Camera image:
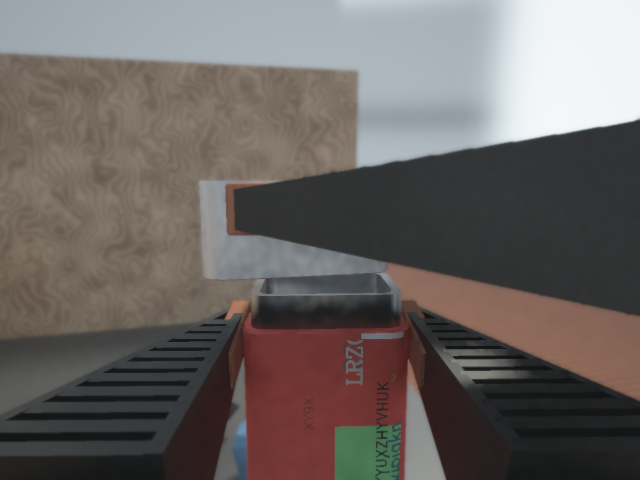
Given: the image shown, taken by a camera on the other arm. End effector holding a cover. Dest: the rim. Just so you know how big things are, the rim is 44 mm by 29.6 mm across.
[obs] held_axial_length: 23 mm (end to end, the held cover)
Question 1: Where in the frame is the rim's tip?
(324, 282)
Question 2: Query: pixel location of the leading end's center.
(293, 264)
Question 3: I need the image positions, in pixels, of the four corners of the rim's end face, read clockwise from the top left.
(260, 273), (385, 271), (404, 294), (248, 296)
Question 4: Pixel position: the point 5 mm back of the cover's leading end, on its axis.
(293, 246)
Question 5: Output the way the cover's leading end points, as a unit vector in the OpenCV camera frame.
[0.00, 0.99, 0.14]
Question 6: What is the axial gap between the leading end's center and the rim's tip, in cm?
0.87 cm
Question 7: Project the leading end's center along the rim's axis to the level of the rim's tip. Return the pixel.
(293, 294)
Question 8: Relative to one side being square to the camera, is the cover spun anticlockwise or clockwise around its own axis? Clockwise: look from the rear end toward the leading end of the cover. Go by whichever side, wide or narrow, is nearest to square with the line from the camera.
anticlockwise
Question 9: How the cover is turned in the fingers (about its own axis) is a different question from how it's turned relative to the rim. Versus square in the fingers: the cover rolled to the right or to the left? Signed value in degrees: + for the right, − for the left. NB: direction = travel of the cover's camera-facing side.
+10
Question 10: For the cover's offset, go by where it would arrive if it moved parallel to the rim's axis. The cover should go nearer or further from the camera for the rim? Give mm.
Further, 13.4 mm.
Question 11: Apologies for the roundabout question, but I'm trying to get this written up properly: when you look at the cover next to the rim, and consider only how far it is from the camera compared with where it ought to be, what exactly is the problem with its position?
It's too close to the camera
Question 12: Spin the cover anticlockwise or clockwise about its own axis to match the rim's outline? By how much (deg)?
clockwise, 10°
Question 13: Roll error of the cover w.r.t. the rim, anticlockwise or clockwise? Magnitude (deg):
anticlockwise, 10°
